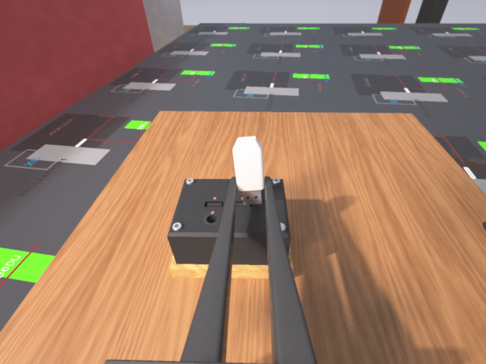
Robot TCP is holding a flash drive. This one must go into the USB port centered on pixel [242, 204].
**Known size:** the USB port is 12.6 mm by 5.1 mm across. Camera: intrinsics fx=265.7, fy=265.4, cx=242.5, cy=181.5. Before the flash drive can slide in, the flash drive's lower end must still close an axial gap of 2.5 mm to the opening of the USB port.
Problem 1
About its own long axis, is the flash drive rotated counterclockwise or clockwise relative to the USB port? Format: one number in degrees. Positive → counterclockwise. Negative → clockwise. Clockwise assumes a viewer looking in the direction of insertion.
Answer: 0
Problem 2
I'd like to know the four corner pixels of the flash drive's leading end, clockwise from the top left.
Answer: (243, 201), (261, 200), (262, 204), (243, 205)
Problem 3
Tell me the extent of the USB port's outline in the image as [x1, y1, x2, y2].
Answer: [232, 201, 252, 206]
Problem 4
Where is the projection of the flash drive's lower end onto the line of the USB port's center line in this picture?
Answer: (242, 201)
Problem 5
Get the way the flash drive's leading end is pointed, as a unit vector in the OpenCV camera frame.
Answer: [0.10, 0.86, 0.51]
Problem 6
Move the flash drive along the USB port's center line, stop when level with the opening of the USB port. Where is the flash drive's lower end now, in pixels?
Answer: (252, 205)
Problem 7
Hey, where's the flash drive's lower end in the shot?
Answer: (252, 202)
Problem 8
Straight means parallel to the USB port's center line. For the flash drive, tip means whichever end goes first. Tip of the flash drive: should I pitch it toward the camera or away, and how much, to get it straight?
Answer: Away, 10°
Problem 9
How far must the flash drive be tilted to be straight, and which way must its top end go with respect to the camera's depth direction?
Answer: 10 degrees, top end toward the camera
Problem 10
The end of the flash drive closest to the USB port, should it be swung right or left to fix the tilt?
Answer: It should be swung left.
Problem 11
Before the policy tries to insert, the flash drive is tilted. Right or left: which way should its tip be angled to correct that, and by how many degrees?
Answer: Left, 4 degrees
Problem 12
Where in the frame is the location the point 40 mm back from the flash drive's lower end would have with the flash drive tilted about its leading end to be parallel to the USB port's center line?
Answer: (252, 151)
